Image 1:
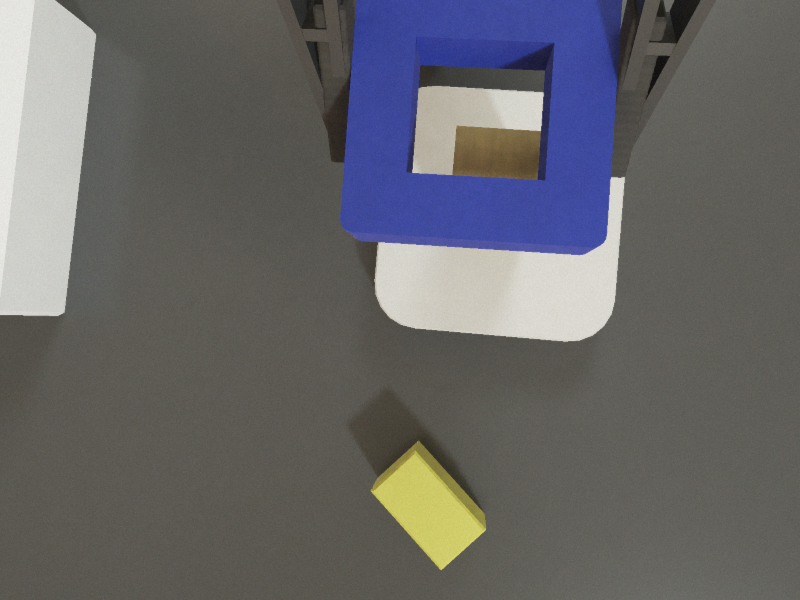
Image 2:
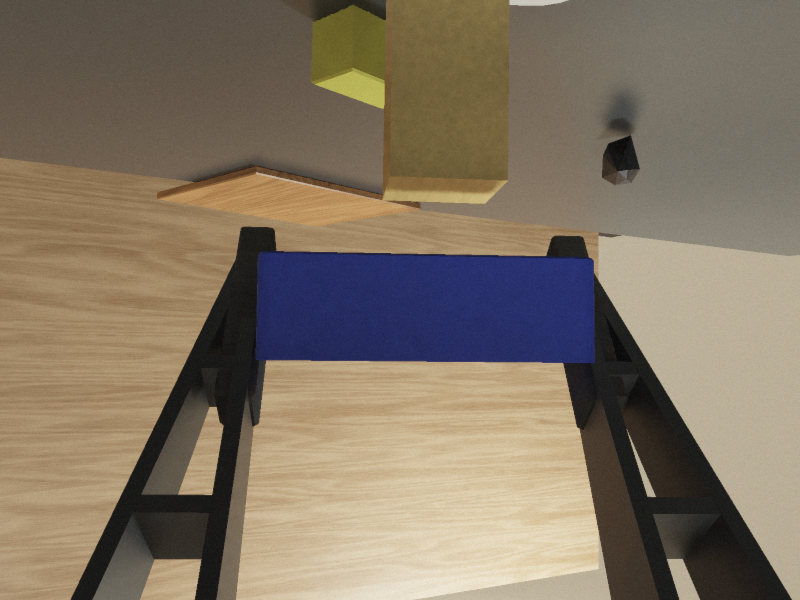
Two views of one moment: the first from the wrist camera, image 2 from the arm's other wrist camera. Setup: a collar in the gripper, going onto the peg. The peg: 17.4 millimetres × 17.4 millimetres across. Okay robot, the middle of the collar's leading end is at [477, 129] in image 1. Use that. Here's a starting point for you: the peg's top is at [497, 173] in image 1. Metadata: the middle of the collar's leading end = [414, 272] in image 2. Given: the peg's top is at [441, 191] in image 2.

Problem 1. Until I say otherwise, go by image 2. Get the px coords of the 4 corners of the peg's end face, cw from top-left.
[389, 176], [508, 180], [484, 203], [382, 200]

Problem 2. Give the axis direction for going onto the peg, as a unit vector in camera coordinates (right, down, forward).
[0.02, -1.00, 0.07]

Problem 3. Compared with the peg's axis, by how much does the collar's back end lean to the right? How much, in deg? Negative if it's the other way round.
0

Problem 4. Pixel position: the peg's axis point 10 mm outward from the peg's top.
[440, 254]

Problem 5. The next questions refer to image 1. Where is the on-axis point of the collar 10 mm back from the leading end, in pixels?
[479, 113]

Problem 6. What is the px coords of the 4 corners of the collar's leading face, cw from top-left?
[368, 6], [607, 16], [591, 256], [350, 240]

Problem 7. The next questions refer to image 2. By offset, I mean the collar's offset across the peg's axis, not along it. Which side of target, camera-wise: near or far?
Near.

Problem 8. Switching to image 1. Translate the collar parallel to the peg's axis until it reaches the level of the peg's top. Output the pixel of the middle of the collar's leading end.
[476, 147]

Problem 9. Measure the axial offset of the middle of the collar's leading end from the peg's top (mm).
13.5

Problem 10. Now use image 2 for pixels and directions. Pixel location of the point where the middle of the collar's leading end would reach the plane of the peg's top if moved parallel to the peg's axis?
[415, 183]

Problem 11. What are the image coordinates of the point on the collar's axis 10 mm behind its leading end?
[414, 339]

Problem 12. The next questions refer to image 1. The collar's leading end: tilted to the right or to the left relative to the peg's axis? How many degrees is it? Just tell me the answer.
0 deg

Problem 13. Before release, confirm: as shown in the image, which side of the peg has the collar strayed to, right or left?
Left

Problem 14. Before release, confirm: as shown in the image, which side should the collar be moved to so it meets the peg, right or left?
Right

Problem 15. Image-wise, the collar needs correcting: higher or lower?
Lower
